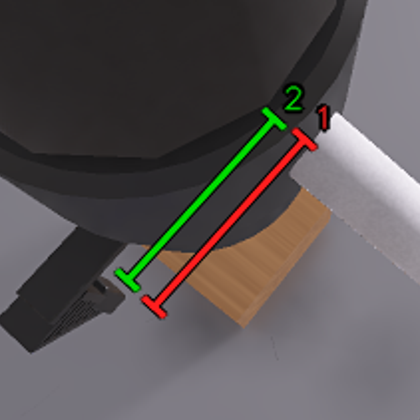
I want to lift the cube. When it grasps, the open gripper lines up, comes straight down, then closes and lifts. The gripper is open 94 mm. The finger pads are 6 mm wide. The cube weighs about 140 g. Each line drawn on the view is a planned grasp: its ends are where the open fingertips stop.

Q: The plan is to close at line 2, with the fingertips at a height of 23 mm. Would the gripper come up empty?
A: No.
